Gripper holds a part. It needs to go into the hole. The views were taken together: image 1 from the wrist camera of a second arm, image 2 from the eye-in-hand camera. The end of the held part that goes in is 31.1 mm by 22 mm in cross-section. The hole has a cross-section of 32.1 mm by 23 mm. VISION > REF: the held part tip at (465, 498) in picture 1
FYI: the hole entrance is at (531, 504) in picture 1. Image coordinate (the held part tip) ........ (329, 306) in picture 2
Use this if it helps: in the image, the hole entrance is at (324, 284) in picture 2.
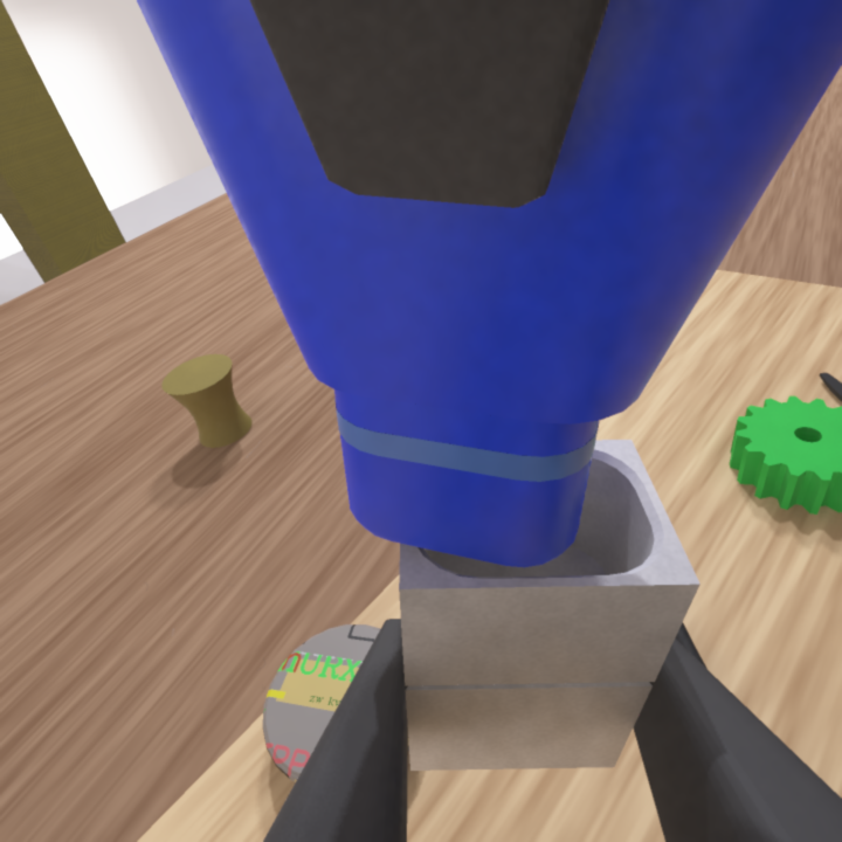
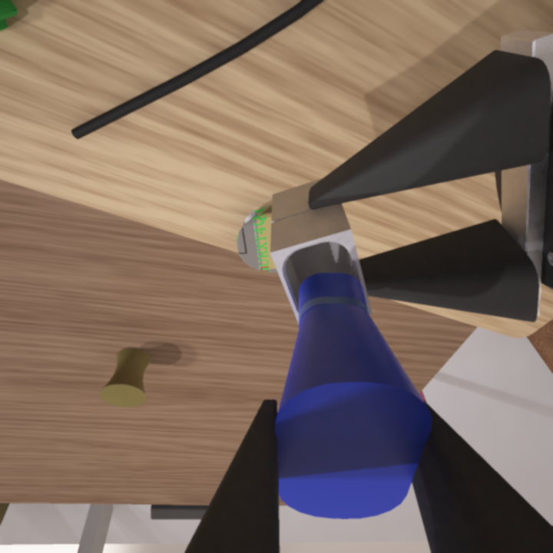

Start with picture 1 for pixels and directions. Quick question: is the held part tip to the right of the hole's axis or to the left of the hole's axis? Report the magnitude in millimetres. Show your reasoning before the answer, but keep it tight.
Tip at (465, 498), hole at (531, 504)
Gap along the axis ≈ 0.8 mm
Pushed straight in, it lands at (465, 502)
Its miss has a component of 65.7 px to the left
Scale that way ≈ 7.16 px/mm
Offset = 65.7 / 7.16 = 9.2 mm
So: 9.2 mm left

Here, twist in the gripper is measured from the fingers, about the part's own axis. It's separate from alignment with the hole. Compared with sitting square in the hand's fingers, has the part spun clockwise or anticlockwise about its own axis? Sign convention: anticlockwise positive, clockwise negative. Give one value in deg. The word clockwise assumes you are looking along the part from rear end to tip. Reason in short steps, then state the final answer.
Across its tip, its midline runs from (367, 480) to (572, 518)
Square in the fingers, that would run from (367, 480) to (572, 518)
So it's rolled about 0°
So: 0

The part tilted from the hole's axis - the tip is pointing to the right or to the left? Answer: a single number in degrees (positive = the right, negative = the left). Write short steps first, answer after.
Tip at (465, 498)
30 mm back along its center line: (470, 297)
If it were straight, that would be at (474, 302)
The difference has a component of 4.8 px to the left
At about 9.15 px/mm, that's 4.8 / 9.15 = 0.5 mm
Its rear end leans asin(0.5 / 30) = 1° that way, so its tip points to the right
So: 1

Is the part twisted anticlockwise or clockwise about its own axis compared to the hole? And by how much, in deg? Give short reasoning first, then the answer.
Across its tip, its midline runs from (367, 480) to (572, 518)
Matched to the hole, that would run from (360, 500) to (570, 495)
So it's rolled about 17° clockwise
So: 17° clockwise

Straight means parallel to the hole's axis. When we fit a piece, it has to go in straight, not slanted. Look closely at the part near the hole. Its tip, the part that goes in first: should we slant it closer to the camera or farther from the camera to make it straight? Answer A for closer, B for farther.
B

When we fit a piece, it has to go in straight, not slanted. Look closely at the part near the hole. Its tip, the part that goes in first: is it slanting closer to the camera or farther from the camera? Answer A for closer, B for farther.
A
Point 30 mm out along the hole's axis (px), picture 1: (559, 310)
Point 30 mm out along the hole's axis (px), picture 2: (334, 344)
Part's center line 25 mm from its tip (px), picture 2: (334, 357)
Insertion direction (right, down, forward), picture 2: [0.01, -0.55, 0.84]
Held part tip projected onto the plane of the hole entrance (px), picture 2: (328, 304)

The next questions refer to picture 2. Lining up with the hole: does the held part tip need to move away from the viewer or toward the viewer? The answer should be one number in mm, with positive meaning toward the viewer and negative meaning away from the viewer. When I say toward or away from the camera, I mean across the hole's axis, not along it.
9.2

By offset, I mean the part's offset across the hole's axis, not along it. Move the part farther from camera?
No
